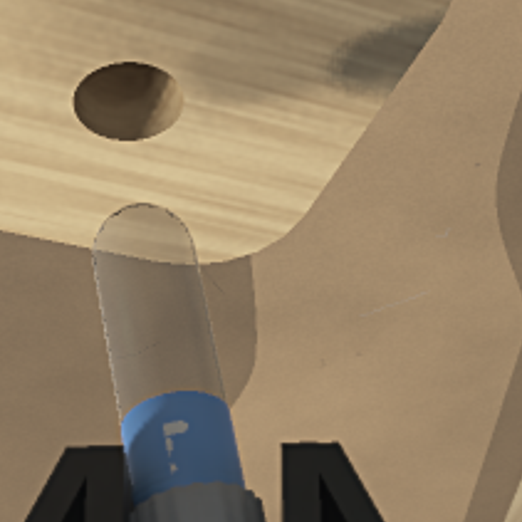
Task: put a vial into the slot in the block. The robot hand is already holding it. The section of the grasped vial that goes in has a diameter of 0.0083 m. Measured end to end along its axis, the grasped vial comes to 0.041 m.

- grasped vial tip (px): (136, 216)
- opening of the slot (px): (128, 102)
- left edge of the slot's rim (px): (73, 105)
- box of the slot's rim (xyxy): [73, 62, 184, 140]
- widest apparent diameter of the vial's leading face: 47 px
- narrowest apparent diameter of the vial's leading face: 31 px
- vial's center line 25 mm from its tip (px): (186, 478)
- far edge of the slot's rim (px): (131, 140)
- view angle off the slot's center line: 47.8 degrees
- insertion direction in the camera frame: [-0.09, -0.92, 0.39]
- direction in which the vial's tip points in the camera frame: [-0.18, -0.89, 0.41]
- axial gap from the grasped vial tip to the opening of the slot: 12.8 mm
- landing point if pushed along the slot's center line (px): (128, 94)
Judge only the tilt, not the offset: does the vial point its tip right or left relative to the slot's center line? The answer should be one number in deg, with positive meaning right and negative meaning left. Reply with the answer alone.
-5.3
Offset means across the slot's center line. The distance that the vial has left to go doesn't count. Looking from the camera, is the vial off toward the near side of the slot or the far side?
Near side
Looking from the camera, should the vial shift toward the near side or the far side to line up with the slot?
Far side
